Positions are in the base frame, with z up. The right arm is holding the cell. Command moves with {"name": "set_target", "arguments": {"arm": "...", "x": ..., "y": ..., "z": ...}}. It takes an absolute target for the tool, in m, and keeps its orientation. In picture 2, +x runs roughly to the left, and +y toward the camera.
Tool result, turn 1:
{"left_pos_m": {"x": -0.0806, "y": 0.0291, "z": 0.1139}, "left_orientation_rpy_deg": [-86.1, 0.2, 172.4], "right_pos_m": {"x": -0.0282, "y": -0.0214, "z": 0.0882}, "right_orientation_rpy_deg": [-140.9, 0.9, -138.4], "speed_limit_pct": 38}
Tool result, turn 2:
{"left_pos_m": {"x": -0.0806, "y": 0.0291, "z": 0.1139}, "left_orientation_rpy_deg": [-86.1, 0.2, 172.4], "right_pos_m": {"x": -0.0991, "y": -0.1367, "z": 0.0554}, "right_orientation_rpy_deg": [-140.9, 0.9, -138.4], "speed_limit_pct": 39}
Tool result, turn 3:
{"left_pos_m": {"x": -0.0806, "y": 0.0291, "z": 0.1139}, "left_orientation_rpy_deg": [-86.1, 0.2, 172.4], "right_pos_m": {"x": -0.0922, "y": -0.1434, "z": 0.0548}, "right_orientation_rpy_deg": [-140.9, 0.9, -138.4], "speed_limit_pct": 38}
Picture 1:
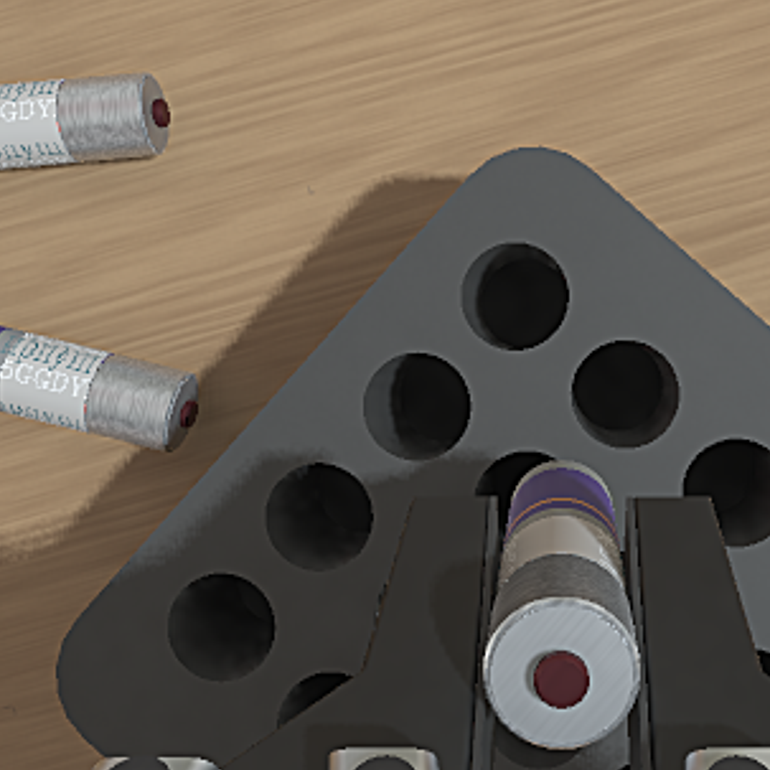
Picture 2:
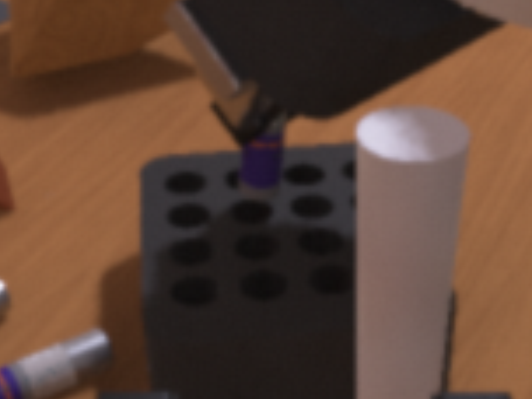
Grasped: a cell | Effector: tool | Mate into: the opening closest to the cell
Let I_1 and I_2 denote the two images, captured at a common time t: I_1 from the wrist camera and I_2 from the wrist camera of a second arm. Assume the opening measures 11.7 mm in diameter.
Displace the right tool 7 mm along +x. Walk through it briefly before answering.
Now at {"x": -0.0922, "y": -0.1434, "z": 0.0548}
Move by {"x": 0.0070, "y": 0.0000, "z": 0.0000}
x: -0.0922 + 0.0070 = -0.0852
y: -0.1434 + 0.0000 = -0.1434
z: 0.0548 + 0.0000 = 0.0548
So: {"name": "set_target", "arguments": {"arm": "right", "x": -0.0852, "y": -0.1434, "z": 0.0548}}
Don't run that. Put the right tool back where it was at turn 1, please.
{"name": "set_target", "arguments": {"arm": "right", "x": -0.0282, "y": -0.0214, "z": 0.0882}}
